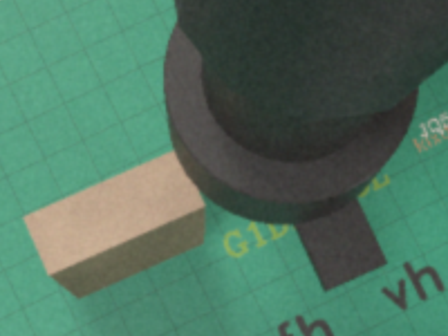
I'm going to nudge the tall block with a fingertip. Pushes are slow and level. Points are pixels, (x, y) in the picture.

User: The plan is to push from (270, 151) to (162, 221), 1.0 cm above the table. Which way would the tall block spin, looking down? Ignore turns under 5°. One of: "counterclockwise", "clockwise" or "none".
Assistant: none
